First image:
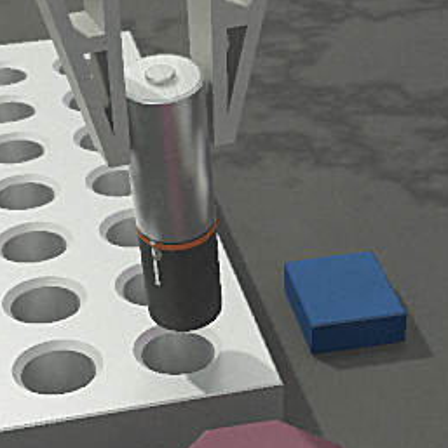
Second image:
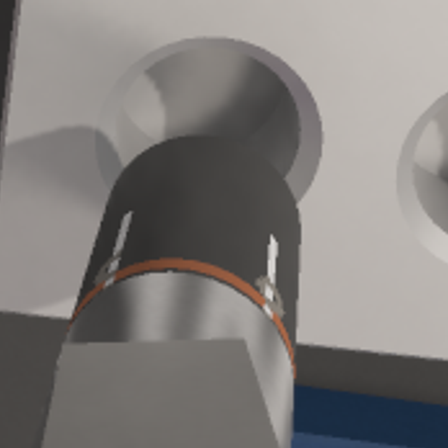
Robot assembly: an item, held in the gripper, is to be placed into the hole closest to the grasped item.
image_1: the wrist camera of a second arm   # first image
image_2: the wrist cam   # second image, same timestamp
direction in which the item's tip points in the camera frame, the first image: [0.04, 0.68, 0.73]
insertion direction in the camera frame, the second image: [0.01, -0.28, 0.96]
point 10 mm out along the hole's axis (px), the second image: (215, 189)
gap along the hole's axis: 12.7 mm
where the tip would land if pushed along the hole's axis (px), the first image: (187, 347)
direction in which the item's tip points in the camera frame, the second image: [0.14, -0.20, 0.97]
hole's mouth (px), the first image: (177, 347)
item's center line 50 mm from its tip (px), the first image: (166, 137)
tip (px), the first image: (185, 306)
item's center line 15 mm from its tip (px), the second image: (189, 300)
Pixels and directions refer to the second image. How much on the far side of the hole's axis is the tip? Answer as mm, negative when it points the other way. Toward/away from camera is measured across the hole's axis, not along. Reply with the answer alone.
+2.1
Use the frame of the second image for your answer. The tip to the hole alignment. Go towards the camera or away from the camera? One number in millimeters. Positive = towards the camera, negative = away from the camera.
+2.1
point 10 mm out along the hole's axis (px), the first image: (175, 315)
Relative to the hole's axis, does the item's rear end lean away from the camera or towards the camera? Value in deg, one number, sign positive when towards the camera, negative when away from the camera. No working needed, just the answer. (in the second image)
+5.1
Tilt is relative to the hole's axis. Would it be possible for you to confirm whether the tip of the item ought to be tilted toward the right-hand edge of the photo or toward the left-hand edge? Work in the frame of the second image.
It ought to be tilted toward the left-hand edge.
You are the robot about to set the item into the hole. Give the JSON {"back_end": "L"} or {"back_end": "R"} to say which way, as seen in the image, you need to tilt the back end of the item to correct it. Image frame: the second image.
{"back_end": "R"}
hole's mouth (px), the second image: (209, 142)
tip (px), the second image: (202, 225)
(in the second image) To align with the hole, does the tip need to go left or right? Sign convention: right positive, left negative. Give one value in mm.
+1.5
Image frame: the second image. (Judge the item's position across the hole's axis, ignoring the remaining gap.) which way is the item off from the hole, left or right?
left
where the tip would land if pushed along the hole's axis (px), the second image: (195, 162)
